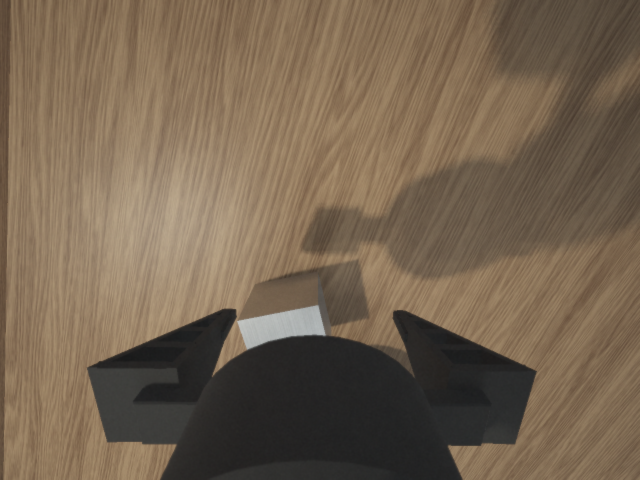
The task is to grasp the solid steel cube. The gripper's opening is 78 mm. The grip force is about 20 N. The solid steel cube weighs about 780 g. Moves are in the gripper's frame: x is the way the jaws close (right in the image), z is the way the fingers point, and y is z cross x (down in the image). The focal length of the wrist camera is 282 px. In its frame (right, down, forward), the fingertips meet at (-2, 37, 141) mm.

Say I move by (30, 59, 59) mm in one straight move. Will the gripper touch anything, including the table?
Yes.

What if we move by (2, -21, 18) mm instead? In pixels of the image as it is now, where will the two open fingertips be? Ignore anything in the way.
(246, 259) and (391, 261)

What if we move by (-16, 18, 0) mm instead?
(207, 343) and (358, 344)

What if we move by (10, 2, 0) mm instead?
(257, 316) and (412, 317)

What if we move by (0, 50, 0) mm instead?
(243, 393) and (384, 394)

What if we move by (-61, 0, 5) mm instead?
(120, 306) and (272, 307)

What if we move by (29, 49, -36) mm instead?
(290, 459) and (470, 460)

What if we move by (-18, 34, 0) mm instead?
(206, 369) and (353, 370)

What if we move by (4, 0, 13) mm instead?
(250, 299) and (393, 300)
